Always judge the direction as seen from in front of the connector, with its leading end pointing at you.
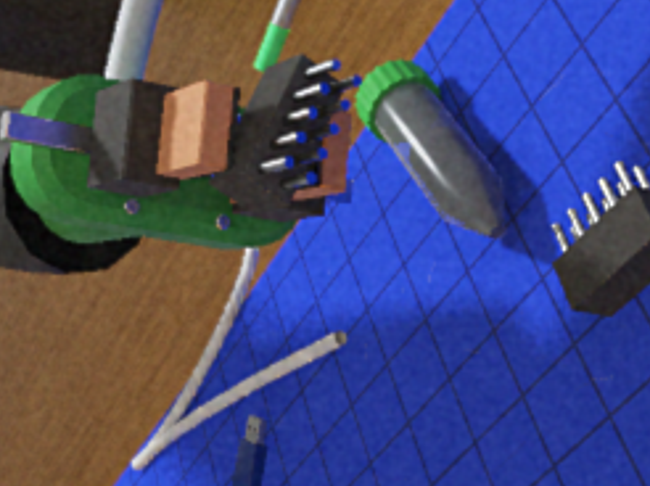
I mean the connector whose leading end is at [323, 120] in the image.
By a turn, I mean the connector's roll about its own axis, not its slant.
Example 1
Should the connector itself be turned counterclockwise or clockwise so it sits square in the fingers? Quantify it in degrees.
Counterclockwise, 22.9°
